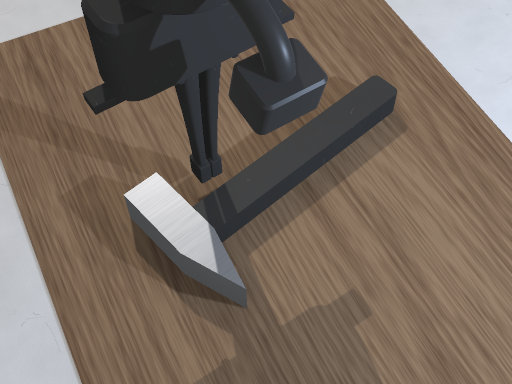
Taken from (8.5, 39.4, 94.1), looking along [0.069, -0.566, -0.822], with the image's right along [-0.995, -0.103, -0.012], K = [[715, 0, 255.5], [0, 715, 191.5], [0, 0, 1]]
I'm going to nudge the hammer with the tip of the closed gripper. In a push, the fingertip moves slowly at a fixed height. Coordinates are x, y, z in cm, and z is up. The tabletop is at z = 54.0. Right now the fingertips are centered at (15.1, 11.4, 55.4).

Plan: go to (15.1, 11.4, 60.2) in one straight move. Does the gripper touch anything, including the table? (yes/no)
no
